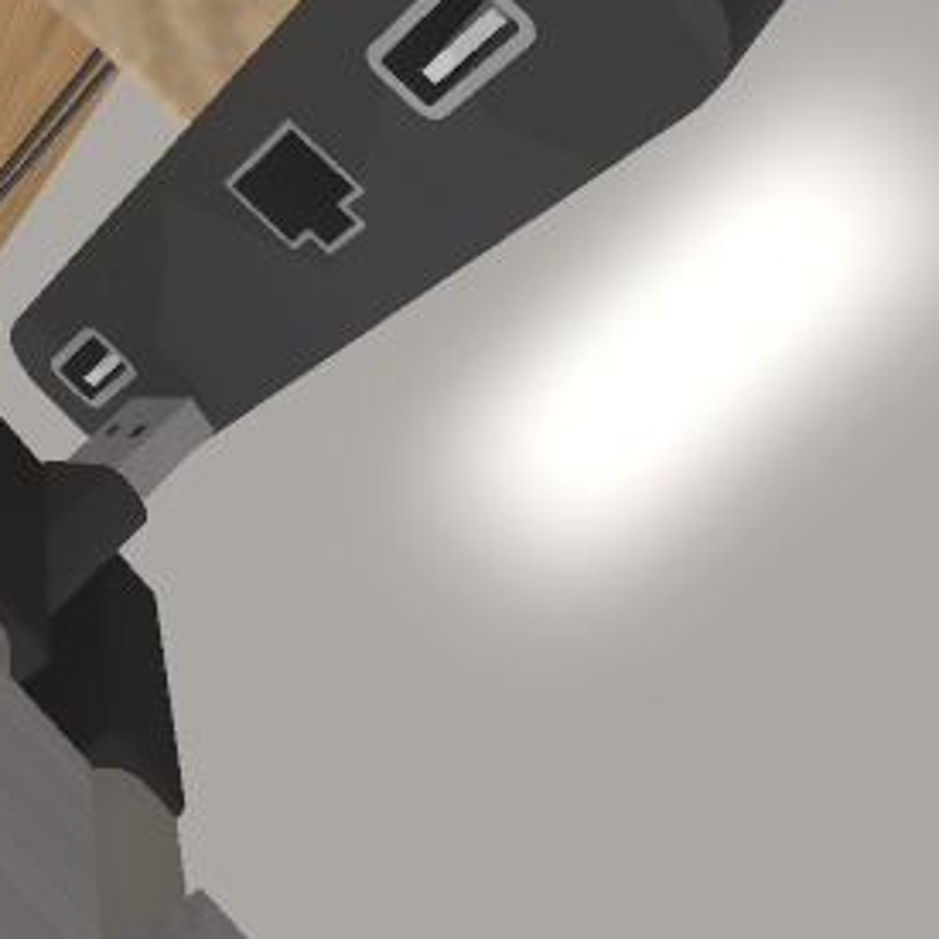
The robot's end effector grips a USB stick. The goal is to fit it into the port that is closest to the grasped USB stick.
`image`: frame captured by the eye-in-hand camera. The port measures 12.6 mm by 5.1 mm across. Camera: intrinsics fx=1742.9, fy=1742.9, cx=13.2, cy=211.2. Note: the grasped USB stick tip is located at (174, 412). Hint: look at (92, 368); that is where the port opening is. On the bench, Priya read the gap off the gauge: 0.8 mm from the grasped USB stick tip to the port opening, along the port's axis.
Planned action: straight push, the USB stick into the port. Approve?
No. Swing the USB stick's back end 5 degrees right and 4 degrees towards the camera, pivoting on its tip. Turn it 18 degrees counterclockwise, as seen from its back end. Move the USB stick 9.5 mm left and 7.1 mm away from the camera. Then guide it straight in.
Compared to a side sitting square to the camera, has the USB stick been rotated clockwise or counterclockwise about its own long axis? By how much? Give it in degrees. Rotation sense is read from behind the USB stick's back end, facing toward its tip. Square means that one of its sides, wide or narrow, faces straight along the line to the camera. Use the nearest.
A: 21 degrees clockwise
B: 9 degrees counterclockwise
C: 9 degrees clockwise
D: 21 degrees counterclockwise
A
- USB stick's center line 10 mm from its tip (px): (108, 475)
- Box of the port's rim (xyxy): [57, 334, 128, 401]
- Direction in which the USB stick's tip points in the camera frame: [0.71, -0.59, 0.39]
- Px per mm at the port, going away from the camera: 4.0
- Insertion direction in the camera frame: [0.63, -0.62, 0.46]
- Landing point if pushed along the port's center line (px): (178, 407)
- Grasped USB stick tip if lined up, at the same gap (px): (87, 373)
